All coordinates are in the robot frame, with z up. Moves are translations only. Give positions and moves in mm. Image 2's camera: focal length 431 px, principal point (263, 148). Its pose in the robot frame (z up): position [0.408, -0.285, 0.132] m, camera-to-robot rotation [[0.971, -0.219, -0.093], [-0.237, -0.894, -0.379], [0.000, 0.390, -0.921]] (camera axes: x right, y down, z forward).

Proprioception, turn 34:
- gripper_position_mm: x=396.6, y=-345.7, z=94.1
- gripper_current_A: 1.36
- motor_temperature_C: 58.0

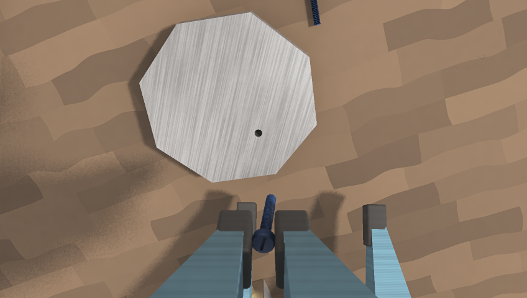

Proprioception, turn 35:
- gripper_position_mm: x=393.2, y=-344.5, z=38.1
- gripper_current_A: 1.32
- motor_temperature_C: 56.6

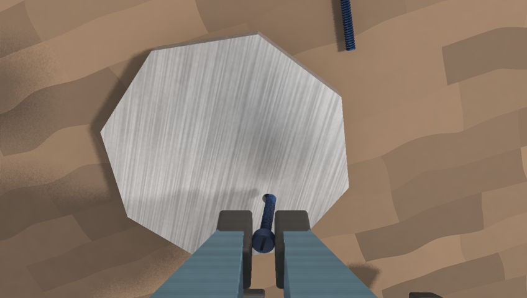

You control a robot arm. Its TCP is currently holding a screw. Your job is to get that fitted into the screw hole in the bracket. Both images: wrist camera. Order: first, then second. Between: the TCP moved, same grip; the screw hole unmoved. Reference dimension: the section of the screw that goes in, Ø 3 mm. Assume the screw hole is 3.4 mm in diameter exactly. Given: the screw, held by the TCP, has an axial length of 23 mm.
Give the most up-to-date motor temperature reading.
56.6 C
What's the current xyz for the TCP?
x=393.2, y=-344.5, z=38.1
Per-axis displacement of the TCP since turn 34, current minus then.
x=-3.4, y=1.2, z=-56.0
